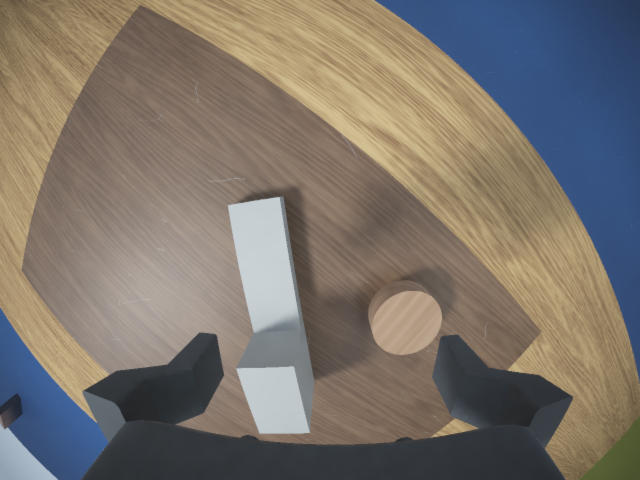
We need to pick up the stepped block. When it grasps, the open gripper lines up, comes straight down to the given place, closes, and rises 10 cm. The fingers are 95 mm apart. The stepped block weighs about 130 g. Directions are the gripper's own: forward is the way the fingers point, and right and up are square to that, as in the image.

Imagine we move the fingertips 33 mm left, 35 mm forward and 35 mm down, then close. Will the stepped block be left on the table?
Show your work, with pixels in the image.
Open fingertips: [199, 366] and [352, 376]
Their height above the table: 48 mm
Way in: clear.
The fingers overlap it by 9 mm from their tips.
Width at the pads: 35 mm
Once gripped, the pads press on it head-on.
Weight: about 130 g
Center of mass: [277, 347], 2 mm horizontally from the middle of where it's gripped
The pads can hold that.
Answer: No
